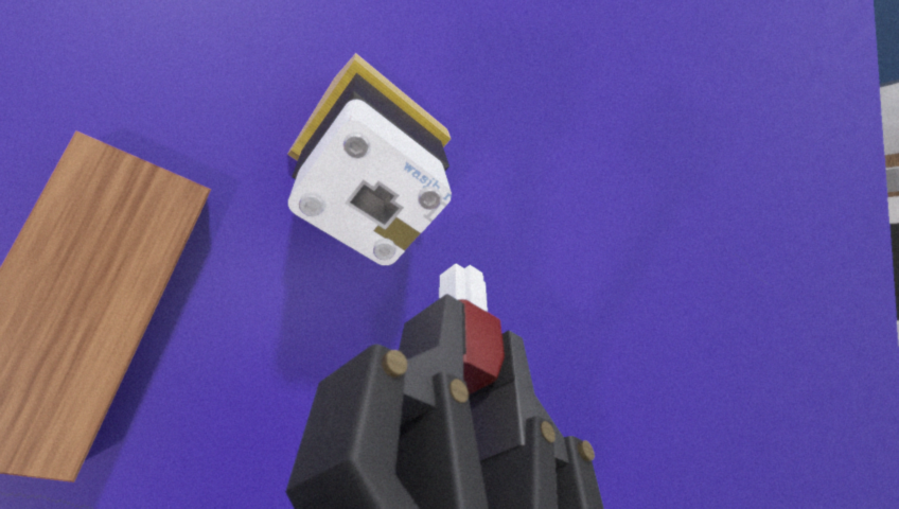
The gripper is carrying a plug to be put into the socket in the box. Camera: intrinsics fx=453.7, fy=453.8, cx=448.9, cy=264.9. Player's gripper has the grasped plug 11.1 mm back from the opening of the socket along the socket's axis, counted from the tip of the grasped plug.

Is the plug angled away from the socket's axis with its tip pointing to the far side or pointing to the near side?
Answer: Near side
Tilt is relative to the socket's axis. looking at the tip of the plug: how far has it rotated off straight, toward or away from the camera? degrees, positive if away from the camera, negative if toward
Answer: -11°
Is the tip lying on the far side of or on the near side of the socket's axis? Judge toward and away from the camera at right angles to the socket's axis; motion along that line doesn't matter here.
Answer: Far side
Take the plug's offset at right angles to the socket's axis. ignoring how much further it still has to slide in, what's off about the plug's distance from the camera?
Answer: it's too far
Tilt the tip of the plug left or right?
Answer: Left
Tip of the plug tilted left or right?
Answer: Right
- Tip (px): [462, 278]
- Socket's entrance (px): [374, 205]
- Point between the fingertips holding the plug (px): [464, 331]
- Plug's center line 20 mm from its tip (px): [464, 336]
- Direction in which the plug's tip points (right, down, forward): [0.00, -0.72, 0.69]
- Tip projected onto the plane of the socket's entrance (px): [457, 257]
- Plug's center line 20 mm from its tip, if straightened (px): [474, 325]
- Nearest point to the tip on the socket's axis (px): [374, 225]
